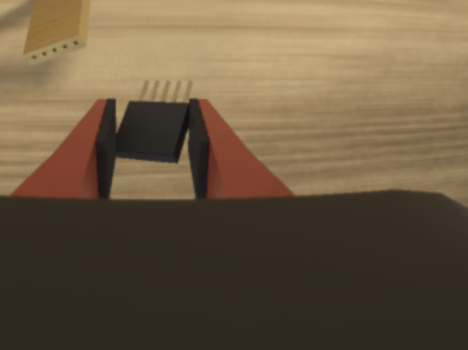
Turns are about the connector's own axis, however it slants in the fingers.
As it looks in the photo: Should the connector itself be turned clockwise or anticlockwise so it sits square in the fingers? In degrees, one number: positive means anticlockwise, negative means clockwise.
-20
